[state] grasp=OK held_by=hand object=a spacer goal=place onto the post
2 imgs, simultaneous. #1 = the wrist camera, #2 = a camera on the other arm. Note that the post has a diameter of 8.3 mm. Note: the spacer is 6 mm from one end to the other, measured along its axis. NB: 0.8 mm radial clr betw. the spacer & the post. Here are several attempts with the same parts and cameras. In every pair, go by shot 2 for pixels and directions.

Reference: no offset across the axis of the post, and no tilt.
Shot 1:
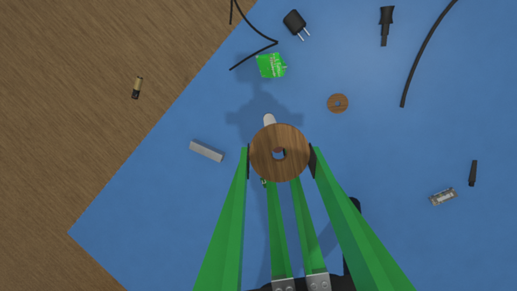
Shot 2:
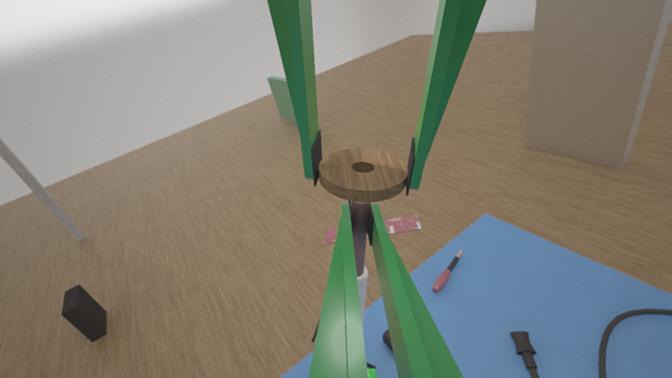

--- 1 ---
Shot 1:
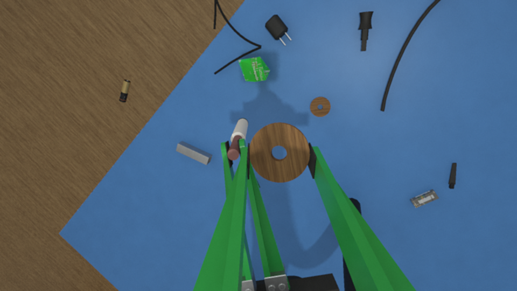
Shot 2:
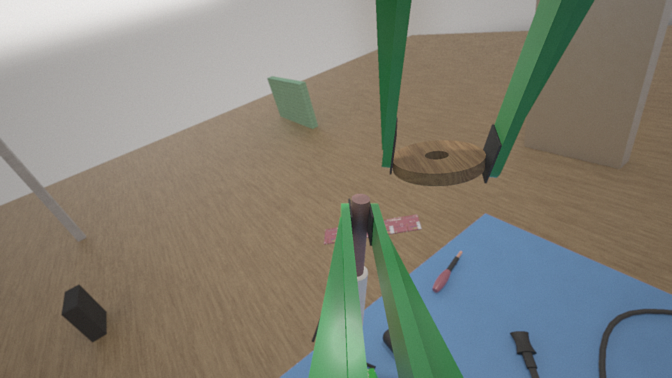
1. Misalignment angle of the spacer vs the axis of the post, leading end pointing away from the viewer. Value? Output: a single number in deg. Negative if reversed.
-3.7
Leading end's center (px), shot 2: (436, 167)
